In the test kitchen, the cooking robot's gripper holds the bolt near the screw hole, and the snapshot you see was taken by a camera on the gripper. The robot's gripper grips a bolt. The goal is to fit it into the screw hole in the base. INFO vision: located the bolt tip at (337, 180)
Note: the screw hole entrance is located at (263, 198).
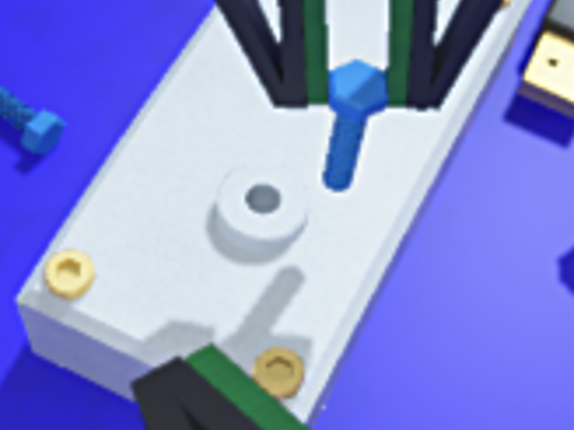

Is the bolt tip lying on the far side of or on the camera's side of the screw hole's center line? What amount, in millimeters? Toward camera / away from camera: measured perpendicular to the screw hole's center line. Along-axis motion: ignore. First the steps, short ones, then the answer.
Bottom at (337, 180), screw hole at (263, 198)
Gap along the axis ≈ 8.5 mm
Pushed straight in, it lands at (330, 213)
Its miss has a component of 4.7 px towards the camera
Scale that way ≈ 6.55 px/mm
Offset = 4.7 / 6.55 = 0.7 mm
Answer: 0.7 mm to the camera's side

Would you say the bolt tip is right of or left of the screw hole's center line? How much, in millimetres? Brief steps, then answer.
Bottom at (337, 180), screw hole at (263, 198)
Gap along the axis ≈ 8.5 mm
Pushed straight in, it lands at (330, 213)
Its miss has a component of 68.5 px right
Scale that way ≈ 7.65 px/mm
Offset = 68.5 / 7.65 = 9.0 mm
Answer: 9.0 mm right
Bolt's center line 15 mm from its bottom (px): (352, 112)
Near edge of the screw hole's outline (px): (260, 214)
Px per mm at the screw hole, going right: 7.6
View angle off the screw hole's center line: 30°
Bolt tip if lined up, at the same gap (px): (266, 164)
